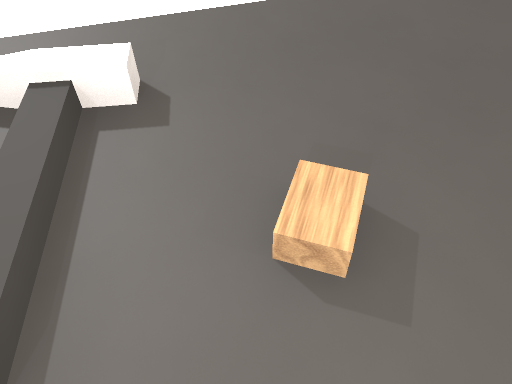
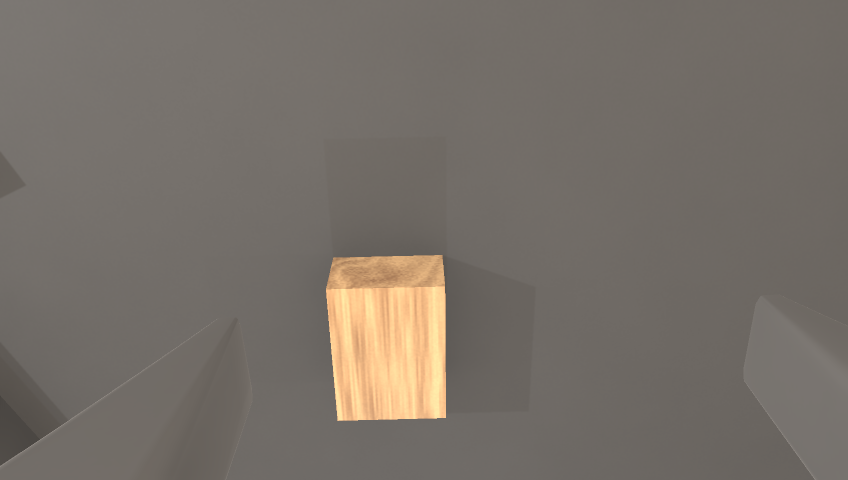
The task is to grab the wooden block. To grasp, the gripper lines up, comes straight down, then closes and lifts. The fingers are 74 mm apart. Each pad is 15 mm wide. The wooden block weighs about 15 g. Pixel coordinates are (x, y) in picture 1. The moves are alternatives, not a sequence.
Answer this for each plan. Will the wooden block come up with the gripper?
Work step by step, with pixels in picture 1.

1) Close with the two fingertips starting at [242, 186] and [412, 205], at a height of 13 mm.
Way in: clear.
The fingers overlap it by 5 mm from their tips.
Width at the pads: 32 mm
Once gripped, the pads press on it about 10° from head-on.
Weight: about 15 g
Center of mass: [321, 215], 8 mm horizontally from the middle of where it's gripped
The pads can hold that.
Answer: Yes.

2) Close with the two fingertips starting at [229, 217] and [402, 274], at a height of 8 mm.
Way in: clear.
The fingers overlap it by 10 mm from their tips.
Width at the pads: 31 mm
Once gripped, the pads press on it head-on.
Weight: about 15 g
Center of mass: [321, 215], 17 mm horizontally from the middle of where it's gripped
The pads can hold that.
Answer: Yes.

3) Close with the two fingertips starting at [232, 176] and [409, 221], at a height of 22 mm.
Way in: clear.
Between the pads: nothing. They close 3 mm short of it.
Answer: No.

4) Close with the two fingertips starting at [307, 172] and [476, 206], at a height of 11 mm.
Way in: a finger hits the wooden block at [308, 161].
Answer: No.

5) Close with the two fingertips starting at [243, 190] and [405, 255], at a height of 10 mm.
Way in: clear.
The fingers overlap it by 9 mm from their tips.
Width at the pads: 33 mm
Once gripped, the pads press on it about 10° from head-on.
Weight: about 15 g
Center of mass: [321, 215], 4 mm horizontally from the middle of where it's gripped
The pads can hold that.
Answer: Yes.
